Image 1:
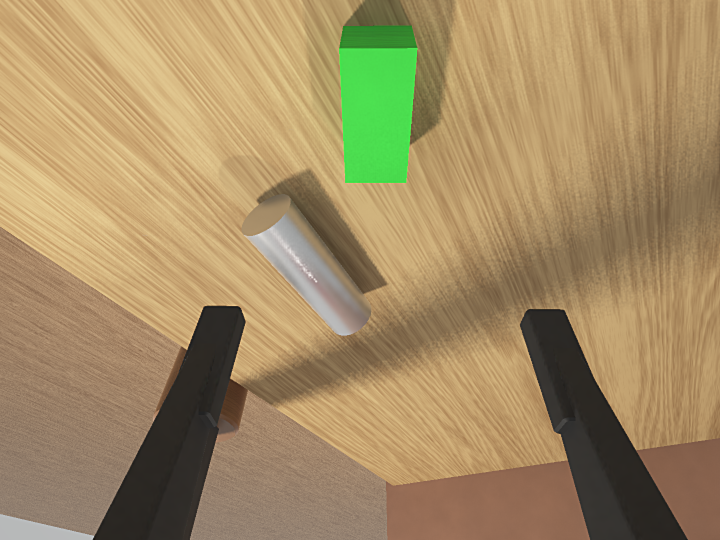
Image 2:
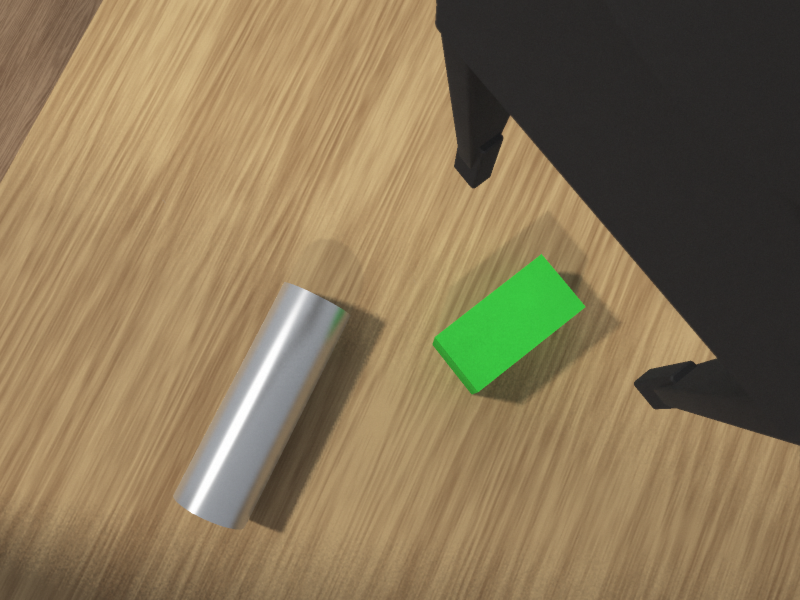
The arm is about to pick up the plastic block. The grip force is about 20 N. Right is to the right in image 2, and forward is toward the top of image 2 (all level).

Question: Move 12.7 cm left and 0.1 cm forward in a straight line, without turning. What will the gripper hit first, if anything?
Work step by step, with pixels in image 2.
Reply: Path of the gripper's tip: [560, 276] to [114, 272]
Height above the table: 13.3 cm to 13.3 cm
Nothing is in the way.
Answer: Nothing
